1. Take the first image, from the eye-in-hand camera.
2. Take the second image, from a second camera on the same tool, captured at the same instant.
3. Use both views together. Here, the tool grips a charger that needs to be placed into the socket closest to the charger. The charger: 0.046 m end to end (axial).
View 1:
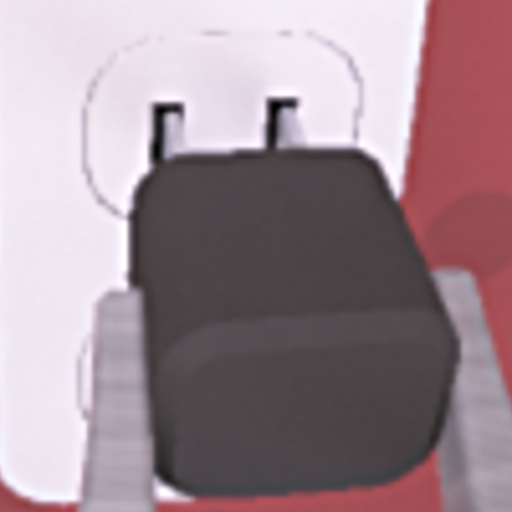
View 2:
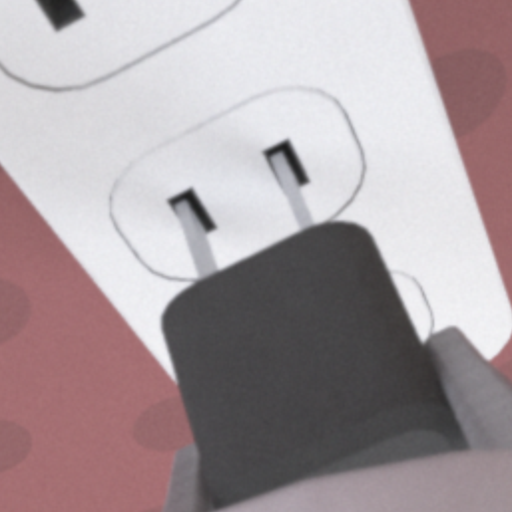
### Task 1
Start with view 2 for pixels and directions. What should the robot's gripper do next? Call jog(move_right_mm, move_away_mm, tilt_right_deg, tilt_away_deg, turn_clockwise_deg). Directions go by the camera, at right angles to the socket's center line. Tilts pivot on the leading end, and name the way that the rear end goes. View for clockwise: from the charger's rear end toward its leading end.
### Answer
jog(0.5, -0.1, 0, 0, 0)
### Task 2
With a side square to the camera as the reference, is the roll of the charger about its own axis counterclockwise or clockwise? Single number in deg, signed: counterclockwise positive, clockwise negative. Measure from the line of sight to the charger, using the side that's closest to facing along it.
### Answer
6.6
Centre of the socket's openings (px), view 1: (223, 132)
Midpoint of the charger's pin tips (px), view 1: (228, 133)
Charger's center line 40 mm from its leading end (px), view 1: (295, 374)
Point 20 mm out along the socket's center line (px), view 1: (253, 238)
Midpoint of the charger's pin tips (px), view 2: (236, 193)
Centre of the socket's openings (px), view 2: (239, 190)
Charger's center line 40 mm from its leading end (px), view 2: (335, 453)
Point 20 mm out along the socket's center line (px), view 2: (284, 309)
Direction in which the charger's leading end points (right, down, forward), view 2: [-0.23, -0.79, 0.57]
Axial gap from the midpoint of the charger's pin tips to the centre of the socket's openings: 0.1 mm
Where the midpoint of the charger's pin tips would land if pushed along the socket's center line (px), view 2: (235, 192)
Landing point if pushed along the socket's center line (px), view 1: (227, 132)
